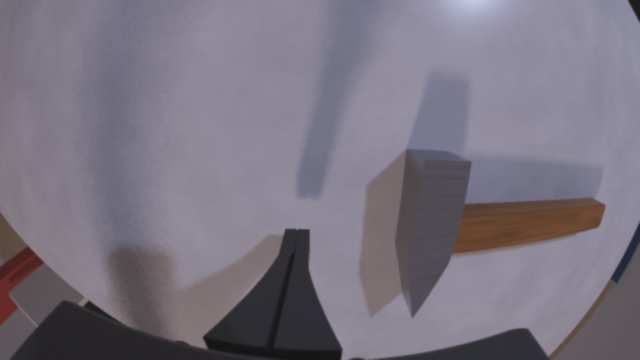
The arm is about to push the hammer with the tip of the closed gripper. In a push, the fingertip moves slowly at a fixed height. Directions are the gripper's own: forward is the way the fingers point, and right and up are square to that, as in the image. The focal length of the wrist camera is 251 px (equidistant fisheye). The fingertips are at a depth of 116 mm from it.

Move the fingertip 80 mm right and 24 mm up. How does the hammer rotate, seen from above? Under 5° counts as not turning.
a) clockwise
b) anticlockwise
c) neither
a

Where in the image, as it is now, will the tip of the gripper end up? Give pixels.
(464, 190)

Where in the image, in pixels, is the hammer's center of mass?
(444, 226)

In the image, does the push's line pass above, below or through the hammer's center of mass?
Above it

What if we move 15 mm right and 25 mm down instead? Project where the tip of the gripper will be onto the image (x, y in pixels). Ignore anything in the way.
(328, 278)
